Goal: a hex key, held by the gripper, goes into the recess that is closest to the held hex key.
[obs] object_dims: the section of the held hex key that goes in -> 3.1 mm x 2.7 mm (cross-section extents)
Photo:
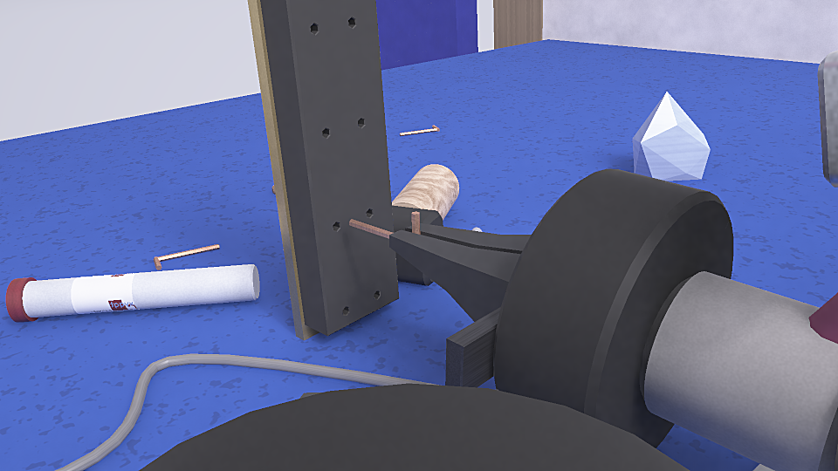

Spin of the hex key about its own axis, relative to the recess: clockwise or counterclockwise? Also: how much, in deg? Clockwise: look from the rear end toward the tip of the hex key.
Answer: Hard to tell from this view: probably between 35° clockwise and 7° counterclockwise. I'd look again from closer, or from another side.
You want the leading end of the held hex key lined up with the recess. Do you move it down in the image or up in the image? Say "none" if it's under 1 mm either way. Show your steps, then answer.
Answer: Tip at (351, 222), recess at (336, 226)
Gap along the axis ≈ 7.0 mm
Pushed straight in, it lands at (340, 218)
Its miss has a component of 8.7 px up in the image
Scale that way ≈ 2.45 px/mm
Offset = 8.7 / 2.45 = 3.6 mm
Answer: down
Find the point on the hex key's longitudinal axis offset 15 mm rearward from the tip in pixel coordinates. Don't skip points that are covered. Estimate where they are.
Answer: (377, 231)
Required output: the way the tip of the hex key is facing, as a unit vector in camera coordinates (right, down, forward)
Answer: [-0.74, -0.24, 0.63]
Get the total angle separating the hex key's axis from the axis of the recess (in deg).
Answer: 2°
